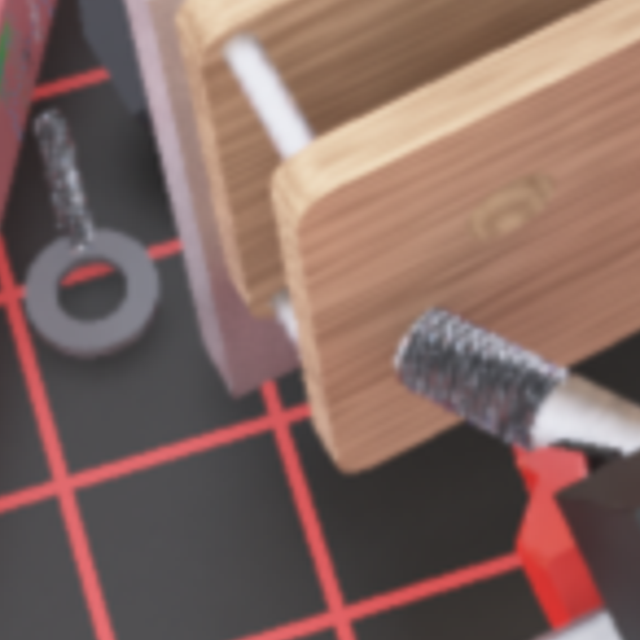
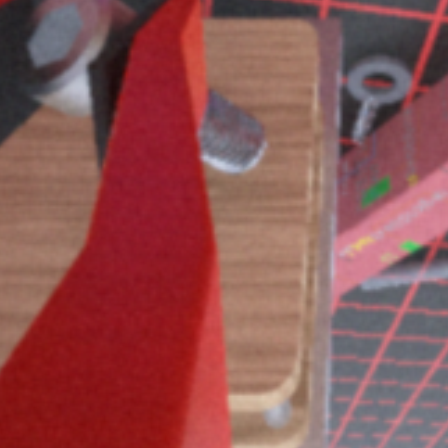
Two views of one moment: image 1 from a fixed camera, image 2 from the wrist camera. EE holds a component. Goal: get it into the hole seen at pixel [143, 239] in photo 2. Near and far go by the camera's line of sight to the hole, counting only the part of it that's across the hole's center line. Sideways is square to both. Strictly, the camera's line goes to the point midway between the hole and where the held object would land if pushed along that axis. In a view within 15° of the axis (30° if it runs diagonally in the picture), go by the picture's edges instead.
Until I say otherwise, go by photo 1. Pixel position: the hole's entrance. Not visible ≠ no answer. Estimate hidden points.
(511, 206)

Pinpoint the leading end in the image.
(420, 345)

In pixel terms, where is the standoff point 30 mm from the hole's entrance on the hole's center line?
(623, 390)

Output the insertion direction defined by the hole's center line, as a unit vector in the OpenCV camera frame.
[-0.50, -0.74, 0.45]

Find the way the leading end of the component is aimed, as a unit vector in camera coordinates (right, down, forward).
[-0.82, -0.36, 0.44]

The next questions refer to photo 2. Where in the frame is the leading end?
(242, 145)

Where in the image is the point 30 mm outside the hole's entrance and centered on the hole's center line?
(101, 143)

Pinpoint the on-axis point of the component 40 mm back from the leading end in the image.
(92, 56)

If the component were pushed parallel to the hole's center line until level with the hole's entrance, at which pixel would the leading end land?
(244, 157)

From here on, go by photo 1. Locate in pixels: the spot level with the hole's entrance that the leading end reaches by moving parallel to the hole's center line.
(407, 322)

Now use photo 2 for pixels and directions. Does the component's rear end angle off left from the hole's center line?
Yes

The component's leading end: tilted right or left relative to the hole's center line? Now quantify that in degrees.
Right, 29°

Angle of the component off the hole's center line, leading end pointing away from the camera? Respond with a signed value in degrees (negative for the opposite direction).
0

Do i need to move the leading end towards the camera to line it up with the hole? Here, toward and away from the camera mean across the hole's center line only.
Yes

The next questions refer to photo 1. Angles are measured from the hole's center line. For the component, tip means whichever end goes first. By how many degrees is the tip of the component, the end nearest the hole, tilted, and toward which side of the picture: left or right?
28° to the left

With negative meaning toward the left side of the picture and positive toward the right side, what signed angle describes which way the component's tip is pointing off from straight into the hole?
-28°
